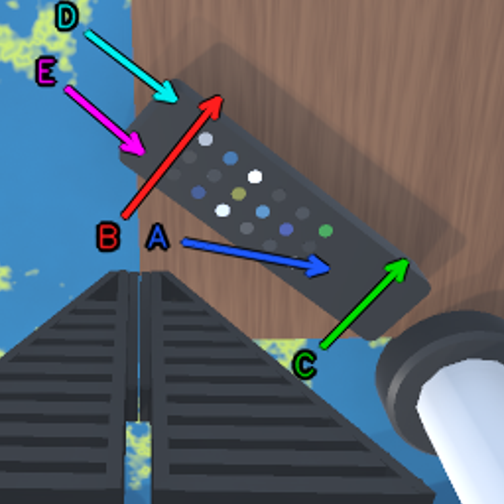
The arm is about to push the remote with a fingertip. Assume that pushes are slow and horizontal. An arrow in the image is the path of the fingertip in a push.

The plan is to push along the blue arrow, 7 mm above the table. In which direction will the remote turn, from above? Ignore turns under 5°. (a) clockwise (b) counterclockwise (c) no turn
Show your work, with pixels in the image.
The push goes from (184, 242) to (325, 268).
In the image, it goes mostly right.
The center of mass is at (276, 215).
The push's line passes below the center of mass.
Pushing right, below the center of mass, turns it counterclockwise.
Answer: b
